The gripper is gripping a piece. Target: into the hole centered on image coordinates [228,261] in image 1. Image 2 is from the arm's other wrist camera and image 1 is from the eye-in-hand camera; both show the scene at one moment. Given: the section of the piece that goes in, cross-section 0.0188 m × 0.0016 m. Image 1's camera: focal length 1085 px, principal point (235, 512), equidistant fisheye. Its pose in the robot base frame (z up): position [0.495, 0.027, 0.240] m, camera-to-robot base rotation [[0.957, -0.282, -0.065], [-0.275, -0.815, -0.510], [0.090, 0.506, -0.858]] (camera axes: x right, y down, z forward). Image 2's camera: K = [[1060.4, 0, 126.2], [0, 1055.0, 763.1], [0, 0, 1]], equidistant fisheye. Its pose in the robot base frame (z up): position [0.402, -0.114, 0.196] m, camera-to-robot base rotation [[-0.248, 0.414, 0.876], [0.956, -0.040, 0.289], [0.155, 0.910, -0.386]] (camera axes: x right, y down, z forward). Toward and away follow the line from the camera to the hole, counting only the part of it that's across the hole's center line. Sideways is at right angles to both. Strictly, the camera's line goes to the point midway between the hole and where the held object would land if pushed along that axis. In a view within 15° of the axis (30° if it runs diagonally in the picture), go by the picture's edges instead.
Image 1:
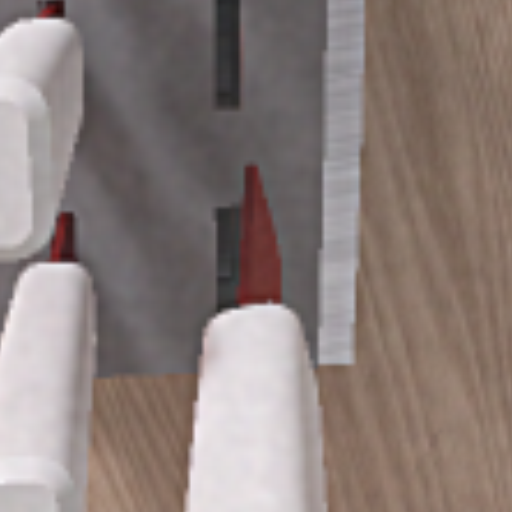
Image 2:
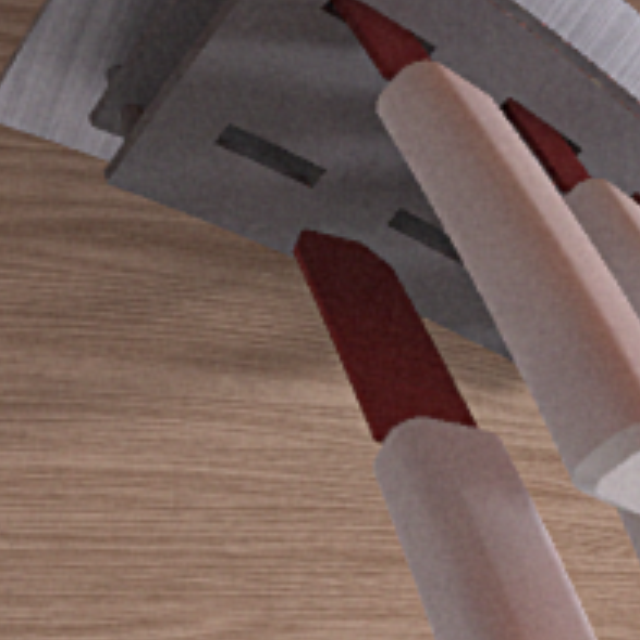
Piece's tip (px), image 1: (263, 196)
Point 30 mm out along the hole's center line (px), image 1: (243, 314)
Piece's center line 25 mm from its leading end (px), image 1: (263, 252)
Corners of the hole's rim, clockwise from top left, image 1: (215, 206), (241, 206), (241, 314), (216, 315)
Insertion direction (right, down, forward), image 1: [-0.09, -0.51, 0.86]
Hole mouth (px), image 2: (271, 156)
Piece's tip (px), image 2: (331, 236)
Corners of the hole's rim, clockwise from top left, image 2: (228, 123), (327, 170), (311, 188), (213, 143)
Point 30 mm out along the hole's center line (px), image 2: (318, 259)
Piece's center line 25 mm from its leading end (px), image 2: (369, 310)
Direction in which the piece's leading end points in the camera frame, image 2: [-0.10, -0.84, 0.53]
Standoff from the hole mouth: 9.1 mm
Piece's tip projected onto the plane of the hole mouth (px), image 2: (318, 207)
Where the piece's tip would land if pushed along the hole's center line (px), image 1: (257, 185)

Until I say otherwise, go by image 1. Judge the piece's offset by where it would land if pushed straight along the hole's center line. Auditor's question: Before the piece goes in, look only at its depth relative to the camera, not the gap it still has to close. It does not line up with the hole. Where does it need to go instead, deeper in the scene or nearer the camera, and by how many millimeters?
Deeper in the scene, 12.3 mm

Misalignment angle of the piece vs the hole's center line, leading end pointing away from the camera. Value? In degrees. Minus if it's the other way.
-5

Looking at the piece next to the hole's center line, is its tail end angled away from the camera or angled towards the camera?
Away

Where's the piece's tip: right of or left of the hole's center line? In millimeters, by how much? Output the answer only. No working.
10.3 mm right

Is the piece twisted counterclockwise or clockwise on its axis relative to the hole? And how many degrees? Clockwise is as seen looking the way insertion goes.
15° counterclockwise

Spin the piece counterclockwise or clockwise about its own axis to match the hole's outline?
Clockwise

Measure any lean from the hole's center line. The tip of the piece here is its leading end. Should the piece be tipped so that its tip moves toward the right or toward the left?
Its tip should move toward the left.
